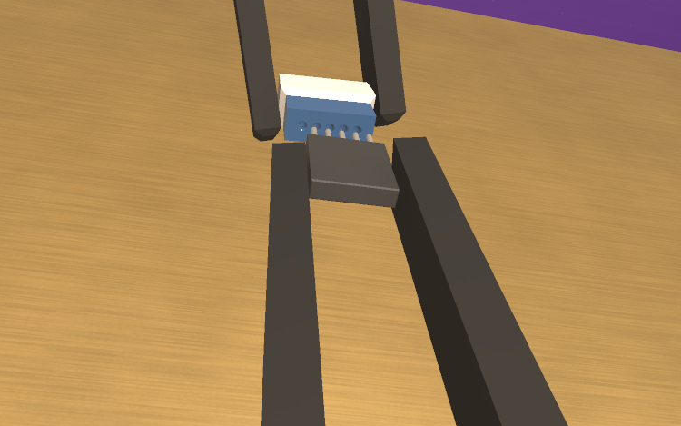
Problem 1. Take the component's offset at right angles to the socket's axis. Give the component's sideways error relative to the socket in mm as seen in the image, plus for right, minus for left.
+2.5 mm

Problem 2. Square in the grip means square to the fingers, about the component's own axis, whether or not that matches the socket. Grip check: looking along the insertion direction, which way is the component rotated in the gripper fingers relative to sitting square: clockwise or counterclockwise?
Clockwise

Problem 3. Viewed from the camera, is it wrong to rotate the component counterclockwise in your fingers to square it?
No

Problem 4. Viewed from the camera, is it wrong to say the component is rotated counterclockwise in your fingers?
Yes

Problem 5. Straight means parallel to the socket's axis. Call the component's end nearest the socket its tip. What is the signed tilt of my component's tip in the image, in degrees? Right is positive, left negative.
2°

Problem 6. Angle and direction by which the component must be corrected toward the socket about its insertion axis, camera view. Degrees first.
2° counterclockwise

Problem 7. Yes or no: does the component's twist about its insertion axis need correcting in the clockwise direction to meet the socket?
No

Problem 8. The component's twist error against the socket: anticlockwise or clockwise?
The twist error is clockwise.

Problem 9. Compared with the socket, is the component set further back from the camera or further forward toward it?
Further back

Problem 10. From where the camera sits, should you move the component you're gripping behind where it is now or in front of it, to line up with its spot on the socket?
In front

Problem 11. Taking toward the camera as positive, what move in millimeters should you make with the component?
0.9 mm
